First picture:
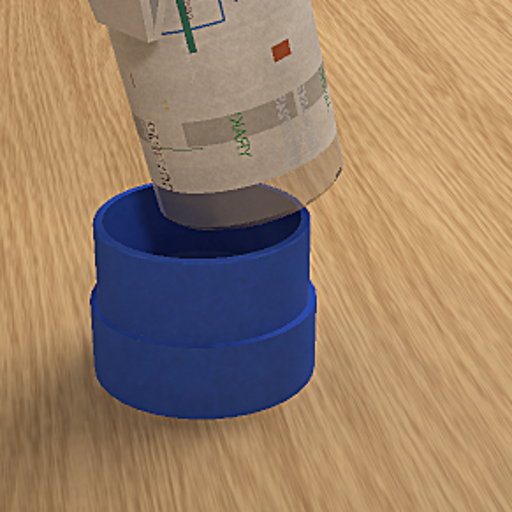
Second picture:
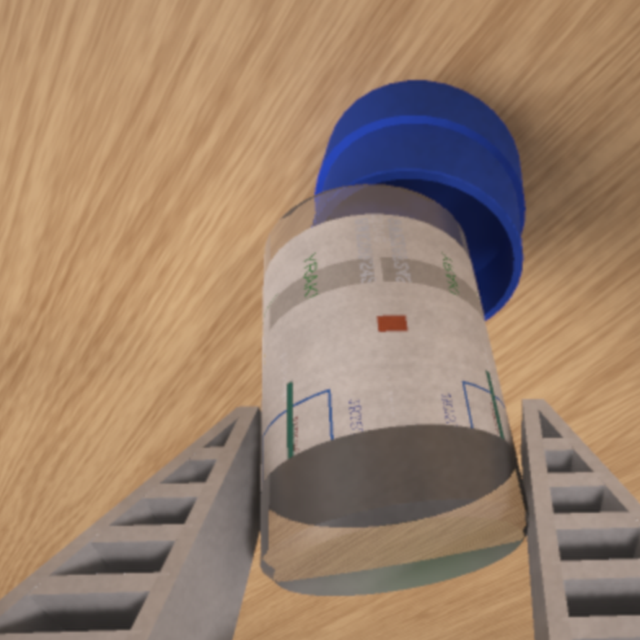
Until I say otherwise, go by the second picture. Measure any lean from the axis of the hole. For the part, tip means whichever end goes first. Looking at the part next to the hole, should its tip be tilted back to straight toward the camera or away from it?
Its tip should be tilted back away from the camera.
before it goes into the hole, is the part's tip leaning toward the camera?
yes
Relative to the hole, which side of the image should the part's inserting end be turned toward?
Right
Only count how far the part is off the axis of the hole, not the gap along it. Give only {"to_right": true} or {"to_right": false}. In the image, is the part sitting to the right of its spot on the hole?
{"to_right": false}
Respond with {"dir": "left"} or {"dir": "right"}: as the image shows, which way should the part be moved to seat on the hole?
{"dir": "right"}
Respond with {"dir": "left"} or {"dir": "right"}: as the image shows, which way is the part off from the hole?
{"dir": "left"}
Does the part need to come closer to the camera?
No.
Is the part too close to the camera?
Yes.
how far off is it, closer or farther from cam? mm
closer, 5.2 mm
